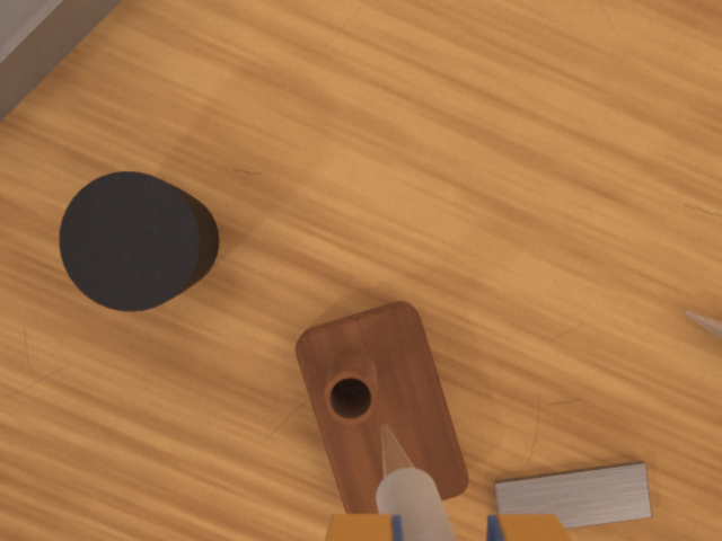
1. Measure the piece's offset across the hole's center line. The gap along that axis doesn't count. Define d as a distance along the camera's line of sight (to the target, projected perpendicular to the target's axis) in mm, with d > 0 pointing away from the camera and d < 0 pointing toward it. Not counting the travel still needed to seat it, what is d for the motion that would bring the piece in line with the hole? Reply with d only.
-3
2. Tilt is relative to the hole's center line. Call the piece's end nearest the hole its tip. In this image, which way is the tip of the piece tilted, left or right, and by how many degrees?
Left, 7 degrees
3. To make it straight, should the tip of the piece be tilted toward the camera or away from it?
The tip should be tilted 12° away from the camera.
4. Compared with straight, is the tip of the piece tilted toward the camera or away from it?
The tip is tilted 12° toward the camera.
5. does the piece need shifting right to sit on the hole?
no
